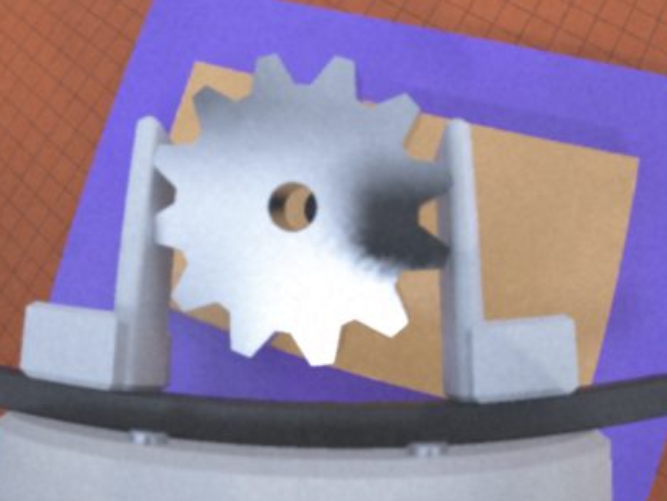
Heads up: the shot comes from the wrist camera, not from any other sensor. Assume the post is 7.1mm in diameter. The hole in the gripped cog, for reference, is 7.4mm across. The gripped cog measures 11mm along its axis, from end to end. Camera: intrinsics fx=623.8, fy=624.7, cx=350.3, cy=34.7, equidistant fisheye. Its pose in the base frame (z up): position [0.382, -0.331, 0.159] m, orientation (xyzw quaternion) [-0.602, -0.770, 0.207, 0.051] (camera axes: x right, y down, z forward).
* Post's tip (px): (325, 208)
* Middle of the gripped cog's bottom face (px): (307, 209)
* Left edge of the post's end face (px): (303, 208)
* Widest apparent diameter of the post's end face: 43 px
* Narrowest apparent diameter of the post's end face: 42 px
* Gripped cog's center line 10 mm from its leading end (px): (293, 207)
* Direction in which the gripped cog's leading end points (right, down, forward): [0.13, 0.31, 0.94]
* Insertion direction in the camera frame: [0.17, 0.38, 0.91]
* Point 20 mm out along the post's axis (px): (293, 190)

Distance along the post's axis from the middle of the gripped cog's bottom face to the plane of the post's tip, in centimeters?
Unclear from nearly end-on: roughly 0.00 to 0.80 cm. A look from the side would settle it.
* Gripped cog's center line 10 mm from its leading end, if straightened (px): (291, 201)

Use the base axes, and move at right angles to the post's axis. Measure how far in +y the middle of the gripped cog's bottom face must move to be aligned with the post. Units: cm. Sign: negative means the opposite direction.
0.22

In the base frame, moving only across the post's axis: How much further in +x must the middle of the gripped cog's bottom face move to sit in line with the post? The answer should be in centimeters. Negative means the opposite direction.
-0.11

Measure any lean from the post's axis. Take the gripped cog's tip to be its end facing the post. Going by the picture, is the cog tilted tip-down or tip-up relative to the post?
tip-up

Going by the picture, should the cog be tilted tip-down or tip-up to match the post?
tip-down

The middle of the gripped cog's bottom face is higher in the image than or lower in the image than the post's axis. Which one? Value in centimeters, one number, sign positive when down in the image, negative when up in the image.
0.05

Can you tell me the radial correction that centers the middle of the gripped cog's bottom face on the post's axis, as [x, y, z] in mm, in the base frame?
[-1.1, 2.2, 0.0]

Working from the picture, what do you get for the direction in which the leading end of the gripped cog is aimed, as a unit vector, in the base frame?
[-0.07, -0.06, -1.00]

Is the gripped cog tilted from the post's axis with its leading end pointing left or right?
Left

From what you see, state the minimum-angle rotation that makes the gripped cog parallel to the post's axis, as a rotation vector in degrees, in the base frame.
[4, -4, 0]
